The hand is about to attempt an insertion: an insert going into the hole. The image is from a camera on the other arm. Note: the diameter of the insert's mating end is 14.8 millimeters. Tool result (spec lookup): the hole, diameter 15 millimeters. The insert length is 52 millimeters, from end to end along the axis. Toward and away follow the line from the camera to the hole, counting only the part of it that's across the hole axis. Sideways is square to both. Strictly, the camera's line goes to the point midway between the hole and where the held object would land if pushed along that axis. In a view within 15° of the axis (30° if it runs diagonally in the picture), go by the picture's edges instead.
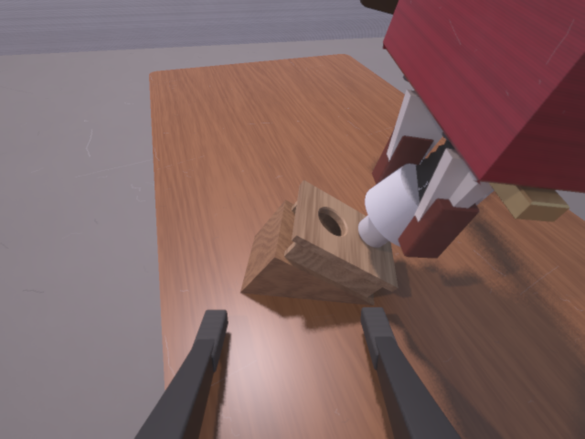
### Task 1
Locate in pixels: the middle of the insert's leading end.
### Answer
[370, 234]
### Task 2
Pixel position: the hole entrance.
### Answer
[333, 221]
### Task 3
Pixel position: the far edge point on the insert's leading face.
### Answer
[376, 227]
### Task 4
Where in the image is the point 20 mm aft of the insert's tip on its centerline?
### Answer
[401, 210]
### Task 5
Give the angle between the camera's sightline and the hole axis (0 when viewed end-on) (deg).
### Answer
57
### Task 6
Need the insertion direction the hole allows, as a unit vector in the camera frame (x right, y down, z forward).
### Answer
[-0.53, 0.59, 0.61]
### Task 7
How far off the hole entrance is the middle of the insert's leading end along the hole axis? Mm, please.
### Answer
1.7 mm
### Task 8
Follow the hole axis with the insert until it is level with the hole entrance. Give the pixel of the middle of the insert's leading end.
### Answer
[368, 236]
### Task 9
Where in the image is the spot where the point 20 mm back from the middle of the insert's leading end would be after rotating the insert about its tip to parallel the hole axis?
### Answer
[401, 207]
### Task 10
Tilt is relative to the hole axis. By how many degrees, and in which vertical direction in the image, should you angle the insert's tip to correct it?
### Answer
2° down
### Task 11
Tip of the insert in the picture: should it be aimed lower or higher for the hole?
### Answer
lower
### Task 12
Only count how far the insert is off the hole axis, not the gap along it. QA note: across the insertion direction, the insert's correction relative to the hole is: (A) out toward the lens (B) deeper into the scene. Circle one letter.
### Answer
A
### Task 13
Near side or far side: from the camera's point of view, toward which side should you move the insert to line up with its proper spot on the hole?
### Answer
Near side
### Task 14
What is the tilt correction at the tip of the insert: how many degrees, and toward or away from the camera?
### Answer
7° toward the camera
